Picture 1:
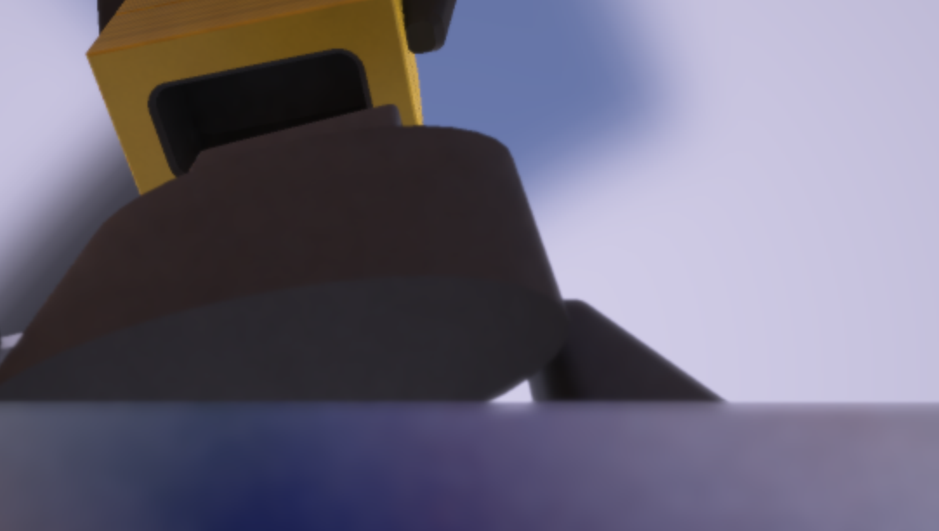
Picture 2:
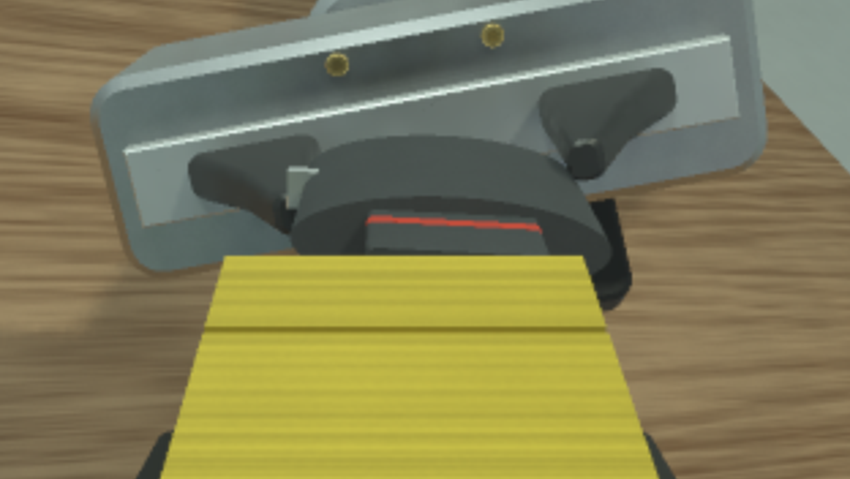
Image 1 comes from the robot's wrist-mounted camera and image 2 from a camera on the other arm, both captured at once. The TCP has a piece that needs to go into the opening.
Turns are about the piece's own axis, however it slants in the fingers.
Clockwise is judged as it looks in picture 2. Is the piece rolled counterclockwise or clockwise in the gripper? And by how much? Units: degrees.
14° clockwise
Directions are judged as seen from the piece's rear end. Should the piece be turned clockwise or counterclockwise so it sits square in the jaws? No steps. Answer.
clockwise
